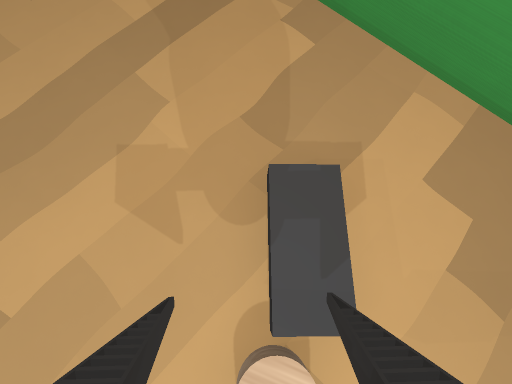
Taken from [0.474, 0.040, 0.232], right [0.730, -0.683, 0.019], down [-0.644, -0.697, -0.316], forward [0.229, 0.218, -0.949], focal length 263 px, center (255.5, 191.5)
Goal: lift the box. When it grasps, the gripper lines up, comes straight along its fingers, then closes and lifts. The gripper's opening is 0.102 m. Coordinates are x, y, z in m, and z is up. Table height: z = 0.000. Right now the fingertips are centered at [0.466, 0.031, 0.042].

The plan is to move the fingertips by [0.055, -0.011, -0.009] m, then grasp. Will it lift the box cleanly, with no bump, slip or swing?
No.

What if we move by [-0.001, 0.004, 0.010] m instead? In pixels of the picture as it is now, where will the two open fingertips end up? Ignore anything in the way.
[165, 298] and [326, 294]

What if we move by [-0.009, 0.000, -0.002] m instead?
[163, 311] and [316, 307]

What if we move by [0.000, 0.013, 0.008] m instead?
[158, 286] and [315, 282]

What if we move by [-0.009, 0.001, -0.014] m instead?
[169, 307] and [312, 304]

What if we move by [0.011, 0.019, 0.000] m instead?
[169, 267] and [316, 264]

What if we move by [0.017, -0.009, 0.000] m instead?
[202, 292] and [352, 288]
